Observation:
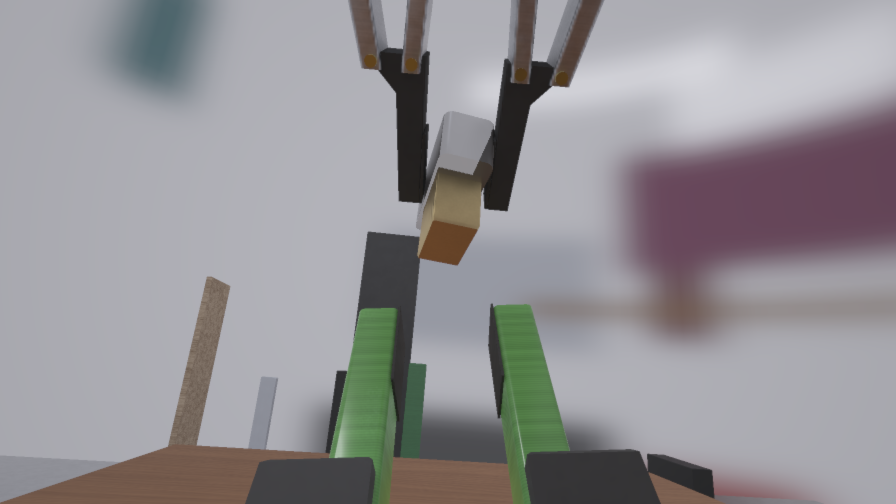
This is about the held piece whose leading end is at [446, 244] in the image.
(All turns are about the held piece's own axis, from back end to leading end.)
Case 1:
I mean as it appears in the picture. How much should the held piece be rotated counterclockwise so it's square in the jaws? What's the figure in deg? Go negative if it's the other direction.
12

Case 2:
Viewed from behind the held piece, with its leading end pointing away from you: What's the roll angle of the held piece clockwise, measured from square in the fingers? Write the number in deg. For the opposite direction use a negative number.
-12

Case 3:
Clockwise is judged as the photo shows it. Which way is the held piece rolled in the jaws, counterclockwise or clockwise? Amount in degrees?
Clockwise, 12°

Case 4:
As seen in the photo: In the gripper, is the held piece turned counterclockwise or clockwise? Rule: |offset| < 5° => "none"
Clockwise
